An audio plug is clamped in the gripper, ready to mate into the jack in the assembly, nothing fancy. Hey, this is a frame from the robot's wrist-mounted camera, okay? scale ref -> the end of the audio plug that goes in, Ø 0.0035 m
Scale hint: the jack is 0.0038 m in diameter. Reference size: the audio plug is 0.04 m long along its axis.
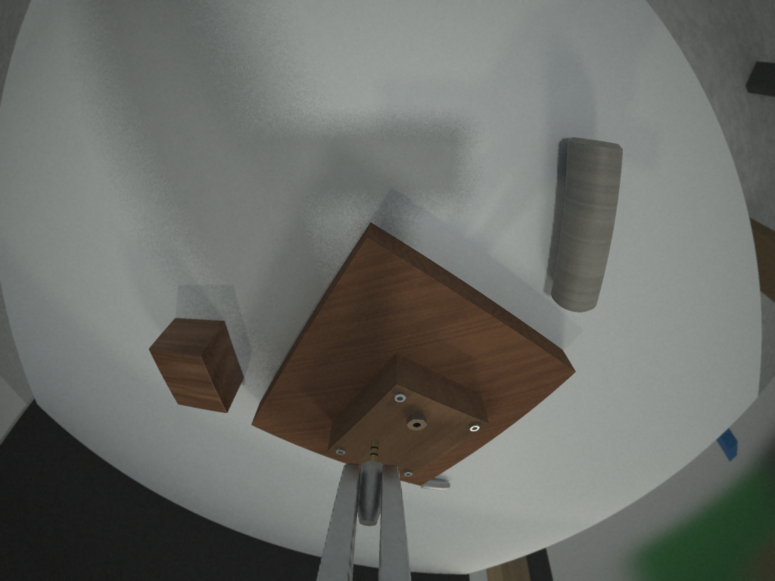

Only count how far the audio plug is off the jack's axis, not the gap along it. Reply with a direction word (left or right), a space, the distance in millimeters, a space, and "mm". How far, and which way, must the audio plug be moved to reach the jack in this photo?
right 19 mm
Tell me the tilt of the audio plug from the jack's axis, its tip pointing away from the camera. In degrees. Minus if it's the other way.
1.5
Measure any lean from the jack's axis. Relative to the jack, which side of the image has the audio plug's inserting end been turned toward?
Right
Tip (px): (375, 440)
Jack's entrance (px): (416, 424)
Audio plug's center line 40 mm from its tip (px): (367, 522)
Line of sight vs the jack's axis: 53.8°
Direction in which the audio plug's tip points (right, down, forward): [0.04, -0.47, 0.88]
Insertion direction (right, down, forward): [0.01, -0.49, 0.87]
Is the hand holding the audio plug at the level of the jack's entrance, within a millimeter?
No
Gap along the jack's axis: 10 mm
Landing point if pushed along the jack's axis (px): (376, 423)
